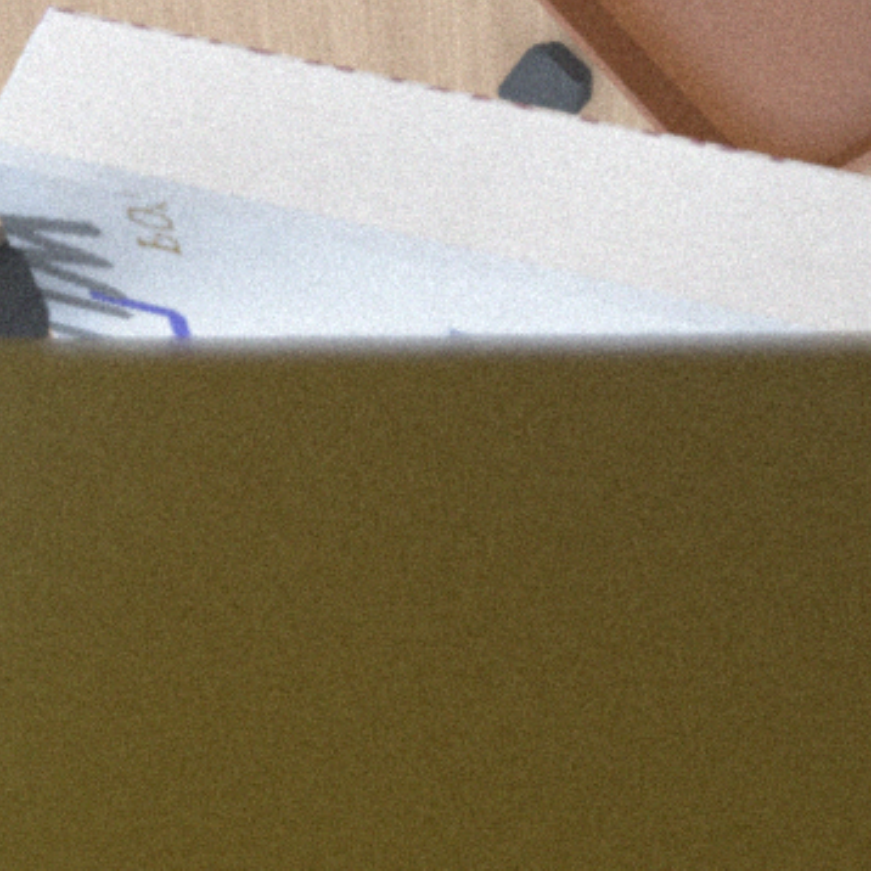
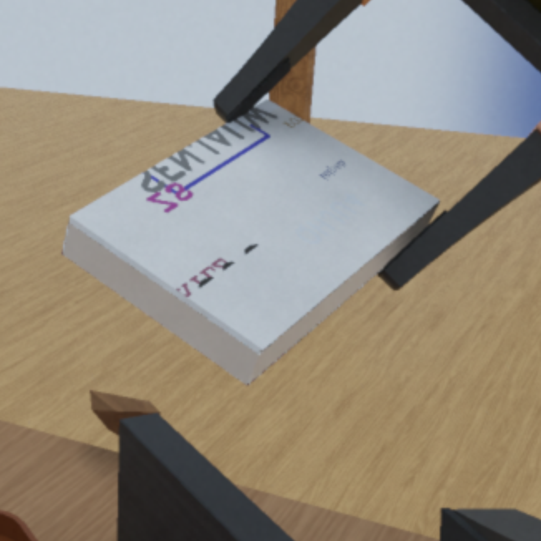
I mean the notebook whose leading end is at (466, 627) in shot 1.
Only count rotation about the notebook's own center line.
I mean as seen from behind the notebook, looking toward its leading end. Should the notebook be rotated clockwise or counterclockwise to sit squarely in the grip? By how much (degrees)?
15 degrees counterclockwise
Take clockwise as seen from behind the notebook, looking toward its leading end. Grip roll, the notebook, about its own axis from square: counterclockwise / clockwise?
Clockwise
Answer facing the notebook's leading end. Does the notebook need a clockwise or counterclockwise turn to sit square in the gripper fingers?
Clockwise
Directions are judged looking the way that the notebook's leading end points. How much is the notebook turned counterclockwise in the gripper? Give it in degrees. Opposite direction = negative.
-15
